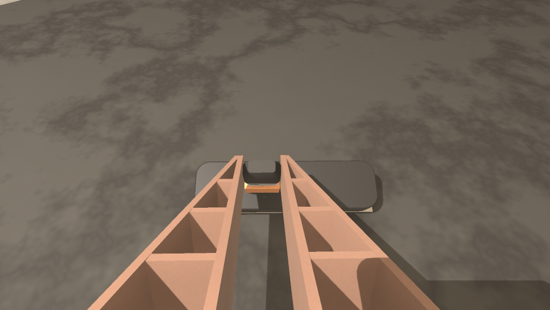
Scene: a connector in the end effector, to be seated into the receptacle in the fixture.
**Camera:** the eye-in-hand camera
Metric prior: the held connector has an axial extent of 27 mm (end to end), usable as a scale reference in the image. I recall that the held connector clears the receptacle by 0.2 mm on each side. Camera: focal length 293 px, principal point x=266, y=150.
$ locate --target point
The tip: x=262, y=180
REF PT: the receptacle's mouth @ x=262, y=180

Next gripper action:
It's lined up and straight, so push it straight in.
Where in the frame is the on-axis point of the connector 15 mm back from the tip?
x=261, y=173
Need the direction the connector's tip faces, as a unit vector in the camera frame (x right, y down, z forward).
[-0.01, 0.33, 0.94]
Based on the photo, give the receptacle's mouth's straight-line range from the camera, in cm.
16.1 cm
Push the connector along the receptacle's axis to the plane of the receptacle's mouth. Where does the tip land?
x=262, y=180
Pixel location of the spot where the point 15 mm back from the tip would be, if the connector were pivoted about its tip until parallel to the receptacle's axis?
x=261, y=173
